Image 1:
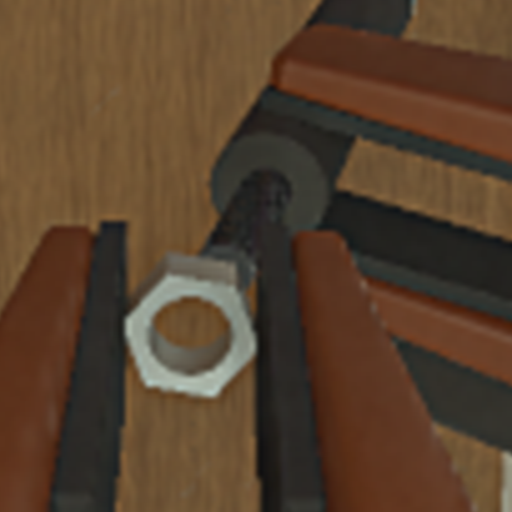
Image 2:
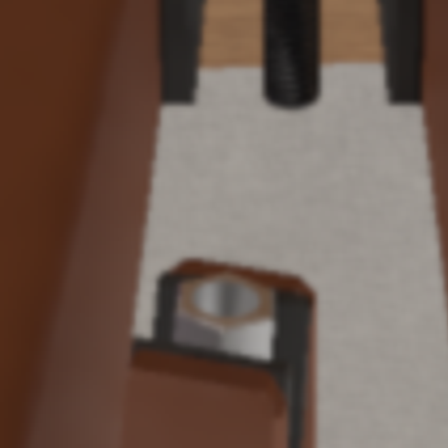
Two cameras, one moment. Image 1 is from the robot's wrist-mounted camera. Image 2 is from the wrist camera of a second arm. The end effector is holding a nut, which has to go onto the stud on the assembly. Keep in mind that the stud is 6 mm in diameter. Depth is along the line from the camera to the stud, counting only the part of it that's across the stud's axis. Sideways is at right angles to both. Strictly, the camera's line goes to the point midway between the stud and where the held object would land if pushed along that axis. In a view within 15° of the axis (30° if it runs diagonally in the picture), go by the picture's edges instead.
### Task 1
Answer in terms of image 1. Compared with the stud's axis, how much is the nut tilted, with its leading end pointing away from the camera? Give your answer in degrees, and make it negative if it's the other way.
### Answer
8

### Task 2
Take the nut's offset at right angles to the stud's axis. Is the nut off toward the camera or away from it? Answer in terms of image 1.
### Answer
toward

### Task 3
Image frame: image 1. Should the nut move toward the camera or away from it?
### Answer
away

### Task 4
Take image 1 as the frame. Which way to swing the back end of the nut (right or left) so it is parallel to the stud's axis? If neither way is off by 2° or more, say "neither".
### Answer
left

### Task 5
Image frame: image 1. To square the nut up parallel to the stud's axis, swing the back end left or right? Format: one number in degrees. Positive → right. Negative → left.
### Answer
-11

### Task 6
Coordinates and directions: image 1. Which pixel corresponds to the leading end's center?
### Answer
(190, 310)

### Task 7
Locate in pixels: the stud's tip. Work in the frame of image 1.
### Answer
(223, 271)

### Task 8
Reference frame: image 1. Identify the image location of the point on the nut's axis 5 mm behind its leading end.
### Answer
(190, 335)

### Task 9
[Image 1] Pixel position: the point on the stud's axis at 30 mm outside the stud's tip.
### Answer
(139, 425)

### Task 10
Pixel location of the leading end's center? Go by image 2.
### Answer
(225, 298)

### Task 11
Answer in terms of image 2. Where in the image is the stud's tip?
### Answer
(291, 94)

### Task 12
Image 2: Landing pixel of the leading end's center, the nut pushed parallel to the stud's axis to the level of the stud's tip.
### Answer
(224, 100)

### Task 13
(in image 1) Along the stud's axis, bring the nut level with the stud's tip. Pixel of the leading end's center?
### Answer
(245, 212)

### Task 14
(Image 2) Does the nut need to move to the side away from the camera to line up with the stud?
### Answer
Yes

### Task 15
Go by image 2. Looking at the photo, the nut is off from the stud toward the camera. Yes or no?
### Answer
Yes
